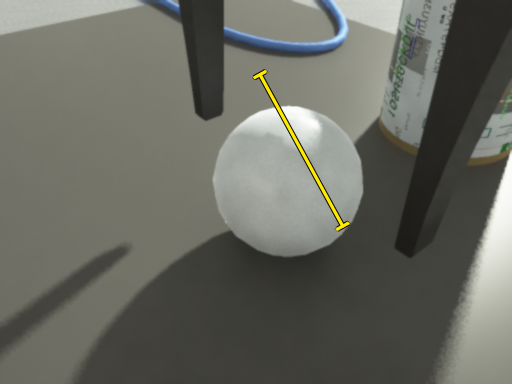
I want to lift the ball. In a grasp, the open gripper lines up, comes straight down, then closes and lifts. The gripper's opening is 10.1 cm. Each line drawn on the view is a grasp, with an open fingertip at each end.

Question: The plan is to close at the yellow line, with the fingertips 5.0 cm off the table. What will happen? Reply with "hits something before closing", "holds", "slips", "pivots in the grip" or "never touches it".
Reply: slips
